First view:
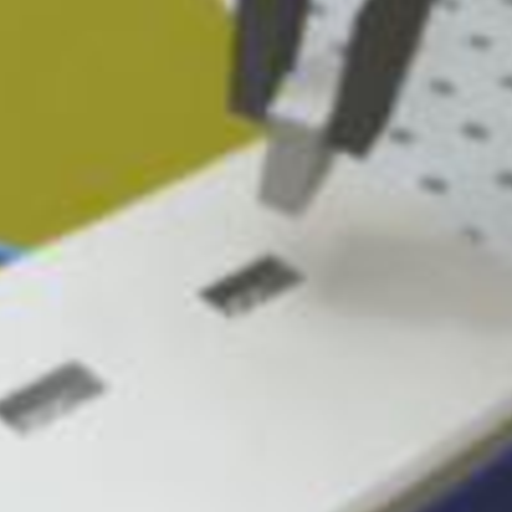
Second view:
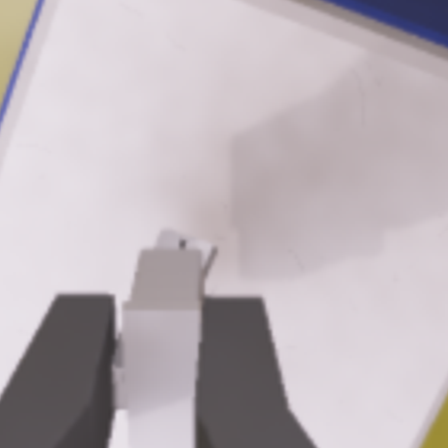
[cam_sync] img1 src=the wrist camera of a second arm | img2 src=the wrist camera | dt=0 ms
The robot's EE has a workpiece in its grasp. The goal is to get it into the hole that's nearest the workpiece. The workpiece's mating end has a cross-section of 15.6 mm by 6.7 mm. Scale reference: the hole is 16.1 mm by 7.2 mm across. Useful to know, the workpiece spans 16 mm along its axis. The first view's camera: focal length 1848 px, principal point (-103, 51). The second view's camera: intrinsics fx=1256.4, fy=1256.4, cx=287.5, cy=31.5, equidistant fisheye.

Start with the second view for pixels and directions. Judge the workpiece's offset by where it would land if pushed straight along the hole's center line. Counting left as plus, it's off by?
-1.0 mm
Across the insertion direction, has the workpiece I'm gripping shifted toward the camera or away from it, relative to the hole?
It has shifted toward the camera.
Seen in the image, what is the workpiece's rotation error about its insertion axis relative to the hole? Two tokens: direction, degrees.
anticlockwise 21.5
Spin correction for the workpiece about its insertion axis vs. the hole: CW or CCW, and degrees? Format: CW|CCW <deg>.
CW 21.5
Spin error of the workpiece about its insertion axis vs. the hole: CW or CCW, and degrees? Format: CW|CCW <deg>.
CCW 21.5
